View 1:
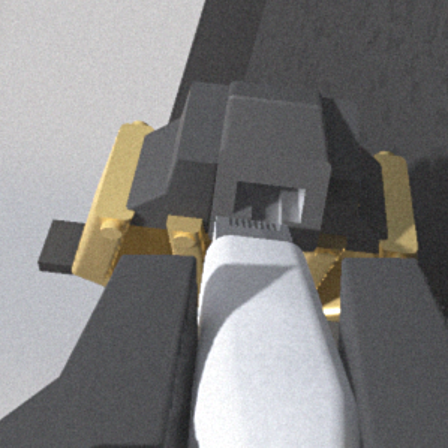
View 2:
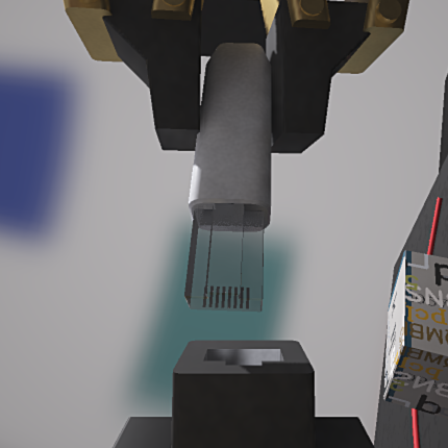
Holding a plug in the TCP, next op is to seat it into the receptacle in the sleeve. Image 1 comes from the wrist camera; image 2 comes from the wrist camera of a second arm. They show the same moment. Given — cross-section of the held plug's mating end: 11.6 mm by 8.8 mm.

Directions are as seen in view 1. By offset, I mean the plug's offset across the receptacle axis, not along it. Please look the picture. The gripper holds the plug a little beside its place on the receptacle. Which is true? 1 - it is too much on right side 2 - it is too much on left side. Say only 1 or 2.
2
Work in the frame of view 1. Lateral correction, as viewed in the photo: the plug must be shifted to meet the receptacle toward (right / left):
Right
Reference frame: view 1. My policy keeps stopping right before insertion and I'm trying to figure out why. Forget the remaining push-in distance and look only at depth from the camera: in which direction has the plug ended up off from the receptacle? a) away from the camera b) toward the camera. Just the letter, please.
a
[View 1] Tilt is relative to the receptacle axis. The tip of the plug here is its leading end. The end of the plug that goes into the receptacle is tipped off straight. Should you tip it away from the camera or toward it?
toward
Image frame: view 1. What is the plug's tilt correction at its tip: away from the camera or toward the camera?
The tip needs 24° toward the camera.
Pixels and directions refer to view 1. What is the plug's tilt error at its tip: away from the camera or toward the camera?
The tip is off by 24° away from the camera.
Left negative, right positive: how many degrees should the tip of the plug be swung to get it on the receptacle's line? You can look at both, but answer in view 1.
4°
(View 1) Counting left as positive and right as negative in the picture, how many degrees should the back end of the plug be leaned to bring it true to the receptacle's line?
4°
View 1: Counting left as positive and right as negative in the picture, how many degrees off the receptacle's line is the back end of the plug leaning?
-4°
